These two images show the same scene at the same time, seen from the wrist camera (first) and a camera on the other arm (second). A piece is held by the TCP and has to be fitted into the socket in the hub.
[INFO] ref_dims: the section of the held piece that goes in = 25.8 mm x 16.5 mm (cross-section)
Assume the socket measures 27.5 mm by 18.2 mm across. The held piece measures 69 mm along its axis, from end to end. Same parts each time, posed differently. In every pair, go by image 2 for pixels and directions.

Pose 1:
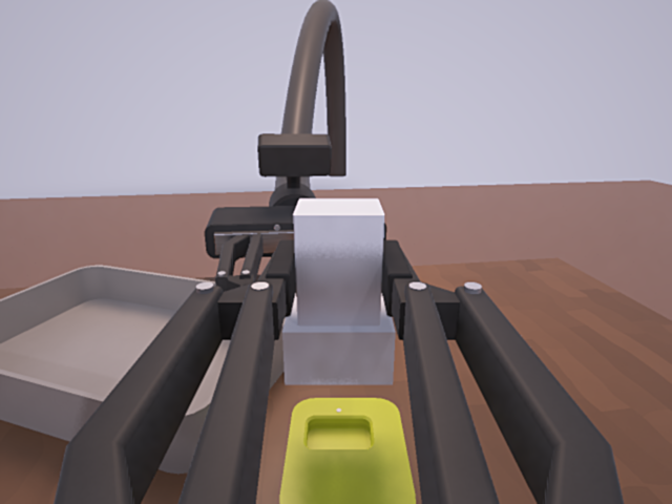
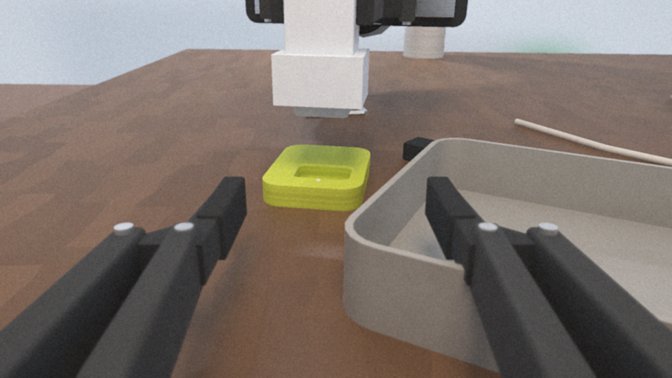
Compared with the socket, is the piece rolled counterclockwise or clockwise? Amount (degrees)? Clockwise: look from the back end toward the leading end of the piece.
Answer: 0°
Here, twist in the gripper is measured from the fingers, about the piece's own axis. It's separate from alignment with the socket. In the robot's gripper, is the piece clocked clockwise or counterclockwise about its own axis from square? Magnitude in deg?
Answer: 0°
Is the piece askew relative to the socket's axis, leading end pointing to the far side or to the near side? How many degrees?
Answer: 0°
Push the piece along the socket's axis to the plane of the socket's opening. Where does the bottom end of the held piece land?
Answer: (323, 171)
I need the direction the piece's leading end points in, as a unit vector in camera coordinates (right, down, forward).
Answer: [-0.01, 0.92, 0.38]
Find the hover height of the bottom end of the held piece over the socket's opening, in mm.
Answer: 29.4

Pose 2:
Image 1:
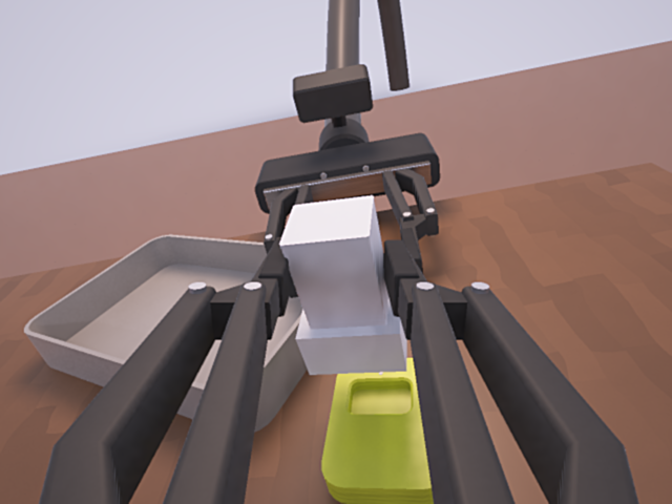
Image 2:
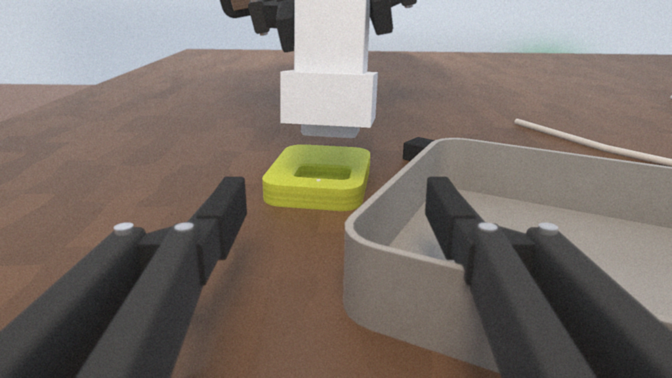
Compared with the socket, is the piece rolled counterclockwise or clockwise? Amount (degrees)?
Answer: 0°
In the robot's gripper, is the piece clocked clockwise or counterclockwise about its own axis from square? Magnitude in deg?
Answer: 7° clockwise
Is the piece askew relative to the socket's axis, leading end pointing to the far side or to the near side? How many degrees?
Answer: 7° to the near side
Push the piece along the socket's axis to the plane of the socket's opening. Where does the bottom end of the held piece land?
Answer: (330, 176)
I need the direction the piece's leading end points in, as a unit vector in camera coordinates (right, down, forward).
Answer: [-0.03, 0.96, 0.28]
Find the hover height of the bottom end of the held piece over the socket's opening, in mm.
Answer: 21.2

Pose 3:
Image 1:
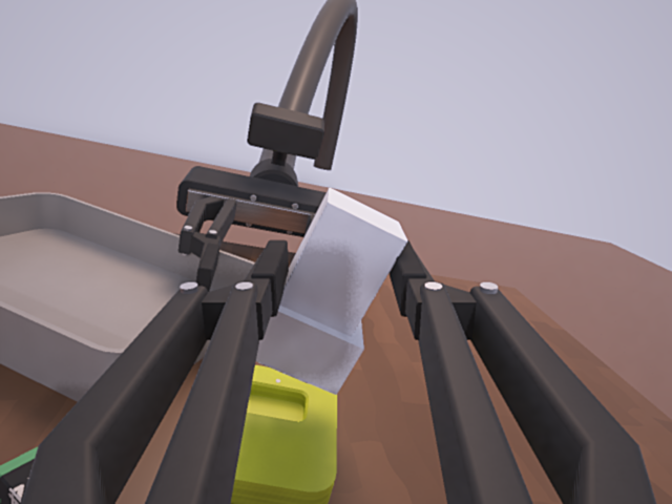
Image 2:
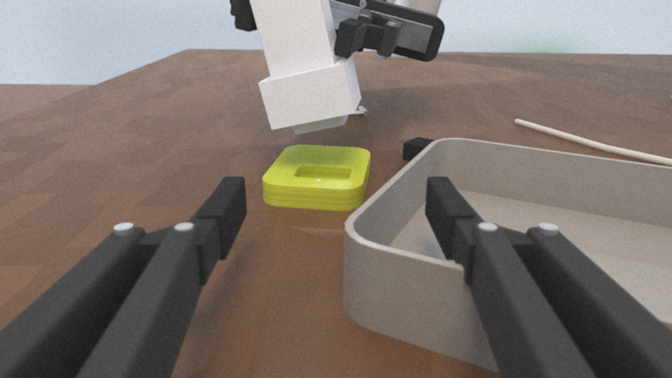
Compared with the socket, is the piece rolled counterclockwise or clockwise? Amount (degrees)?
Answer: 0°
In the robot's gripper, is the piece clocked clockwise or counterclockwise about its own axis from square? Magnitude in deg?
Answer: 0°
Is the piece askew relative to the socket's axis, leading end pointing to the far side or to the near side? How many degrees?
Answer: 2° to the near side
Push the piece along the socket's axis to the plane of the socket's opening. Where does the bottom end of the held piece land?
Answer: (321, 168)
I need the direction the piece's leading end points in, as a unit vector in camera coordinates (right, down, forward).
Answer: [0.23, 0.91, 0.34]
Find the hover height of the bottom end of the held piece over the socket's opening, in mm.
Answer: 22.1
